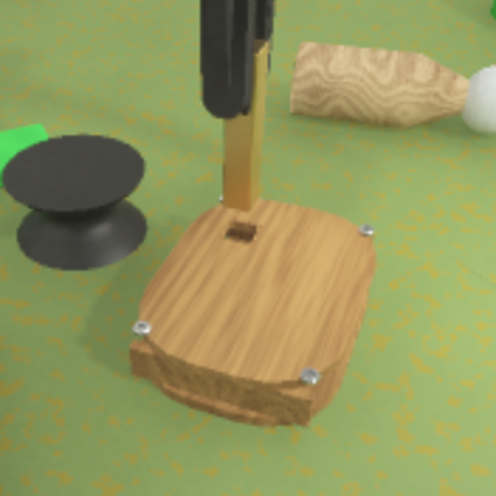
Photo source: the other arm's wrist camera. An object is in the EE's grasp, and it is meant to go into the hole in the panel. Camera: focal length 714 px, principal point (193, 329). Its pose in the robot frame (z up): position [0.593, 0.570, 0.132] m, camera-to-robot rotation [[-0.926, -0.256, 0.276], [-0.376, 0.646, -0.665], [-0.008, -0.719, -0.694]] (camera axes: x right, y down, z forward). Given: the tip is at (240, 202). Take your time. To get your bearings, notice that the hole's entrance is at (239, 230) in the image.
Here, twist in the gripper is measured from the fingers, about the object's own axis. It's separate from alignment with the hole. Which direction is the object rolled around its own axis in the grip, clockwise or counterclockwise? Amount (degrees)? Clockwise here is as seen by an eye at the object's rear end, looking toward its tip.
Hard to tell from this view: probably between 33 degrees clockwise and 5 degrees counterclockwise. I'd look again from closer, or from another side.
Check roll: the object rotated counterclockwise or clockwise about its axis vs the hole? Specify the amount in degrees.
Can't tell exactly from this view: probably between 13 degrees clockwise and 25 degrees counterclockwise. I'd look again from closer, or from another side.
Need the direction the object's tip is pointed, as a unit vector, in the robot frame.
[0.00, 0.00, -1.00]
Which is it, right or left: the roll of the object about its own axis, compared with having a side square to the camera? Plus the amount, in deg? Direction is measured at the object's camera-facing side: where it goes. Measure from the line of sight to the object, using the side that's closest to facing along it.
Unclear from this view: probably between 36 degrees left and 2 degrees right. I'd look again from closer, or from another side.
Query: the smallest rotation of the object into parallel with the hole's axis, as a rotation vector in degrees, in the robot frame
[0, 0, 0]
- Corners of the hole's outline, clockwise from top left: (229, 218), (260, 225), (249, 243), (218, 236)
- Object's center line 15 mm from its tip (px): (242, 151)
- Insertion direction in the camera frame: [0.01, 0.72, 0.69]
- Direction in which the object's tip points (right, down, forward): [0.01, 0.72, 0.69]
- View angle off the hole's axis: 54 degrees
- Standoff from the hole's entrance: 9.2 mm
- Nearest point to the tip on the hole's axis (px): (240, 202)
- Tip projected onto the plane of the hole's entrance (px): (239, 230)
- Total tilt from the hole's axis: 0 degrees
